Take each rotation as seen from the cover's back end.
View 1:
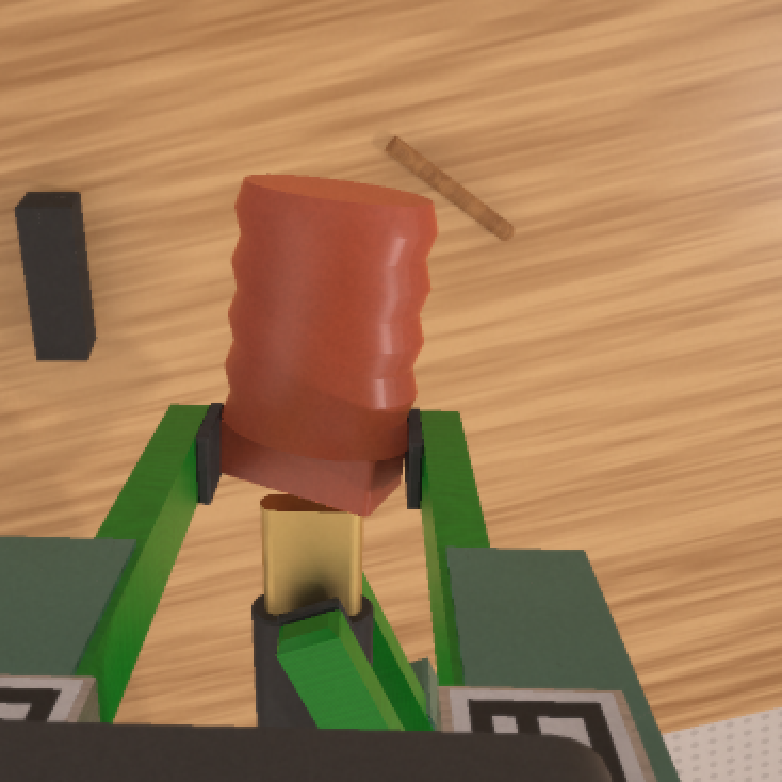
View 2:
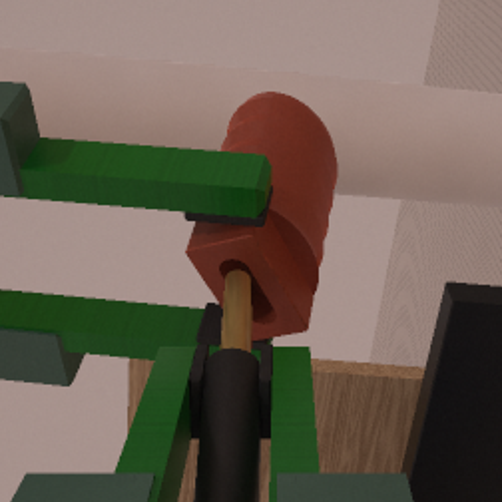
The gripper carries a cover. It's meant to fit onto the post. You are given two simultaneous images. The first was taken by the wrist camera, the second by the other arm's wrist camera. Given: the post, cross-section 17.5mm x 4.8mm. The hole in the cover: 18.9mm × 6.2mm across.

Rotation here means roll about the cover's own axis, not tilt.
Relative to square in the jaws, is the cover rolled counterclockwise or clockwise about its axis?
clockwise
